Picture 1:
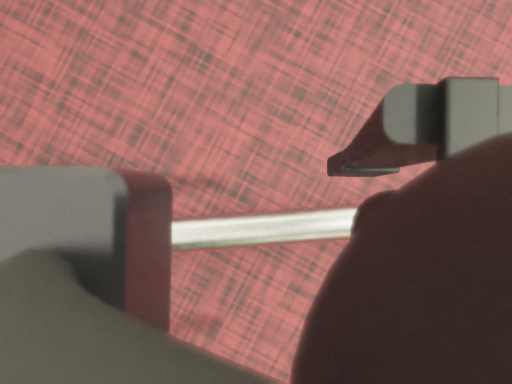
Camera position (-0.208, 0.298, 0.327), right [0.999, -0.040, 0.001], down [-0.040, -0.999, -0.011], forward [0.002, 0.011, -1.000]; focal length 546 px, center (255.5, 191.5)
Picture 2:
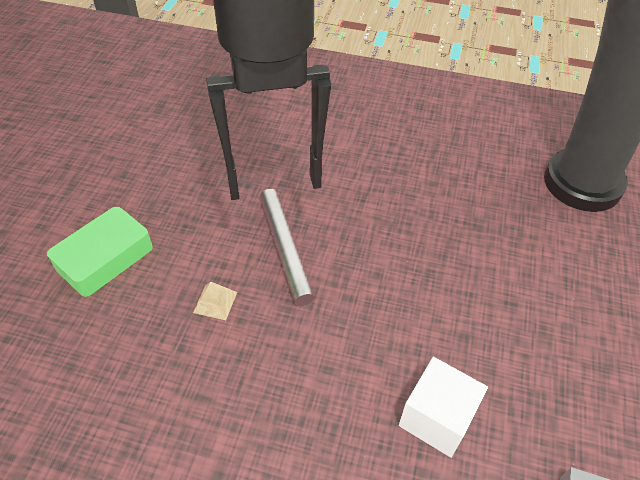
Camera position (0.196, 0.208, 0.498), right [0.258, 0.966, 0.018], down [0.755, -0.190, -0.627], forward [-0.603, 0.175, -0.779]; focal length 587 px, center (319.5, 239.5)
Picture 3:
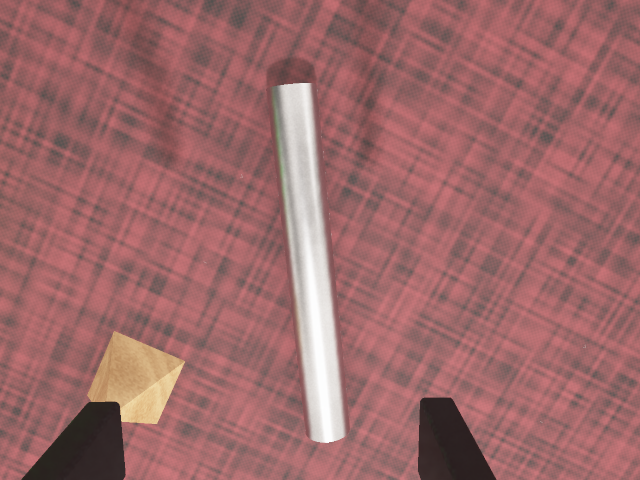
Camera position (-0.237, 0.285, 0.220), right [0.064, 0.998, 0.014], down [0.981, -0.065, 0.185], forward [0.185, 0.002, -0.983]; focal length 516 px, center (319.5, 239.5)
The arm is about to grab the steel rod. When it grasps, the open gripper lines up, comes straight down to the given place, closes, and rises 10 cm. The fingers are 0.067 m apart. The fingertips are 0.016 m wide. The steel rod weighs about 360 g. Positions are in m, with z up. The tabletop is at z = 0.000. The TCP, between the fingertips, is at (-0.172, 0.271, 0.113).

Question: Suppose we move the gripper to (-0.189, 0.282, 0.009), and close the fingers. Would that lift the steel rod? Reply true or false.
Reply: true
